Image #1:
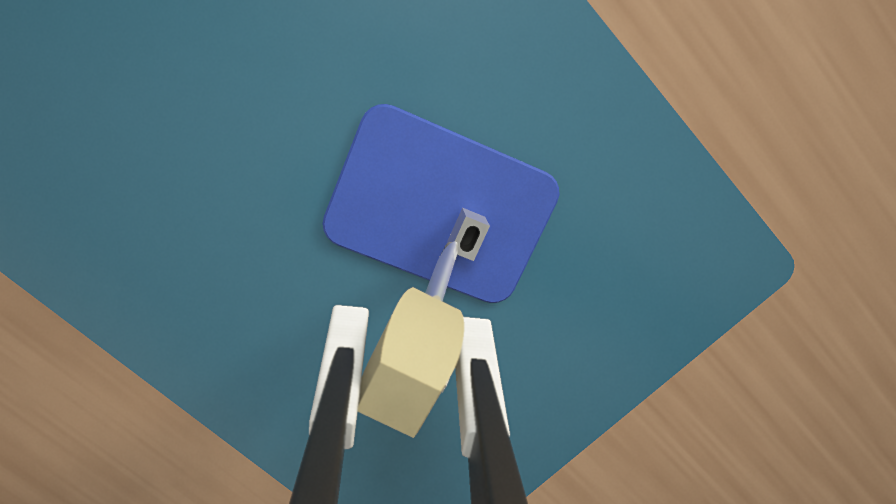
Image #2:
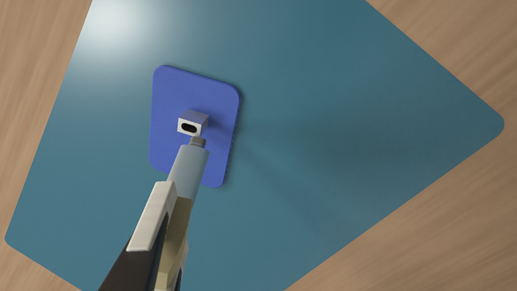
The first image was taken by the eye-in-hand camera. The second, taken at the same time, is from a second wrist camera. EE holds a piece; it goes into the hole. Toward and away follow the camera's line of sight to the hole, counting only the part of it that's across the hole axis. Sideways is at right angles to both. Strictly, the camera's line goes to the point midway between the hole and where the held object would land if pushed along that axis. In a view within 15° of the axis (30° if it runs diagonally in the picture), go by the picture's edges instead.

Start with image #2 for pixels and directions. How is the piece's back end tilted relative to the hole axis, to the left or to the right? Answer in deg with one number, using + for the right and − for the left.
12

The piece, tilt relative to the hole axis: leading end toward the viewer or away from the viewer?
toward

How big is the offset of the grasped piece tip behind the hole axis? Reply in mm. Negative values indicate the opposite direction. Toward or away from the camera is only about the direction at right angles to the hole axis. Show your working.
Image #2: leading end at [198, 139], hole at [189, 128]
Image #1: leading end at [448, 252], hole at [469, 238]
Let g be the gap along the axis, d the offset away from image #2's camera, and s the offset to the right in image #2
s ≈ 8.4 mm
In image #2 it looks 1.6 mm out along the axis: 0.59 g + 0.81 d - 0.03 s = 1.6
In image #1 it looks 1.9 mm out along the axis: 0.3 g - 0.9 d + 0.33 s = 1.9
Solving: g = 1.2 mm, d = 1.4 mm
Final answer: 1.4

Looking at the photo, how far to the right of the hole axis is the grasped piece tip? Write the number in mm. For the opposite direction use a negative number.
8.4

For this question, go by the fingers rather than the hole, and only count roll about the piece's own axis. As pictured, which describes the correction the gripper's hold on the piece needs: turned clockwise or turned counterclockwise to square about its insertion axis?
It needs to be turned counterclockwise.

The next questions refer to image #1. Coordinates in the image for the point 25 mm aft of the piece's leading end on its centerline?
[437, 284]

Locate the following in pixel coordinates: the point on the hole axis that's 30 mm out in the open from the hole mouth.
[480, 267]

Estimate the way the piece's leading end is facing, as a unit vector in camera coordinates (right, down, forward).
[0.13, -0.37, 0.92]

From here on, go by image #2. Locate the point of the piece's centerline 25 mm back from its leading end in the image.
[187, 171]

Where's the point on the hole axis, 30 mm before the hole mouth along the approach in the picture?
[165, 155]

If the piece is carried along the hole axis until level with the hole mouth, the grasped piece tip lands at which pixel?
[199, 138]

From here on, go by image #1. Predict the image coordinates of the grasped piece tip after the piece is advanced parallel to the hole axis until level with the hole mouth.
[448, 251]
